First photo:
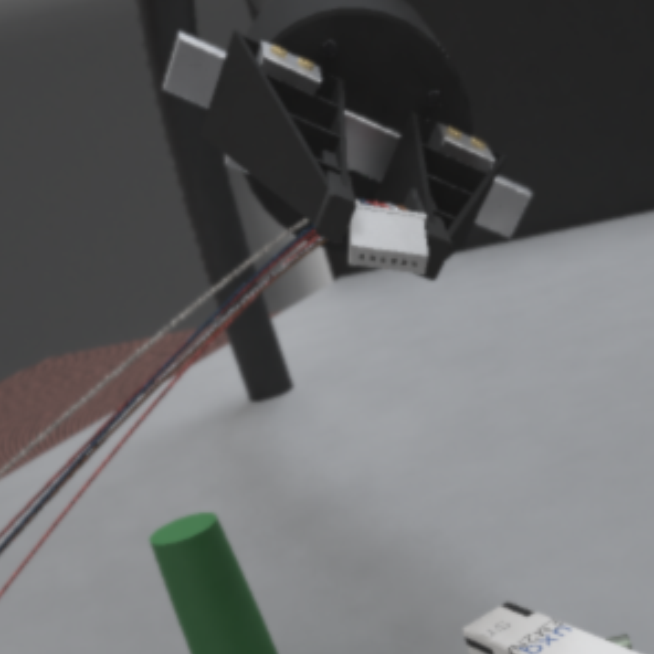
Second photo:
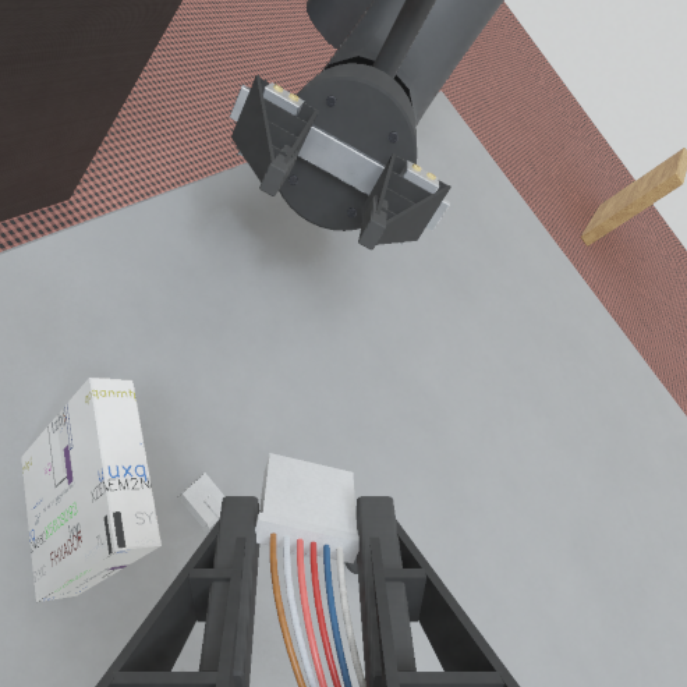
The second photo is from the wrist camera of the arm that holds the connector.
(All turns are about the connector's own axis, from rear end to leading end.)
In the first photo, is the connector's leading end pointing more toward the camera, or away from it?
Toward

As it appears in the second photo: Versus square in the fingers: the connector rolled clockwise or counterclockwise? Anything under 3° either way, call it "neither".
Clockwise

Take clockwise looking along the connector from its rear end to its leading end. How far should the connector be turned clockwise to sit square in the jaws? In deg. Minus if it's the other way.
-15

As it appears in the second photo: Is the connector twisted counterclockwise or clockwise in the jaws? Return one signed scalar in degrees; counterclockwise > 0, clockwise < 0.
-15

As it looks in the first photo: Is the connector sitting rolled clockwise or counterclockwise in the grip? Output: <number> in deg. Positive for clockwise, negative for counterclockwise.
-15

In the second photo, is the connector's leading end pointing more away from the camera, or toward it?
Away
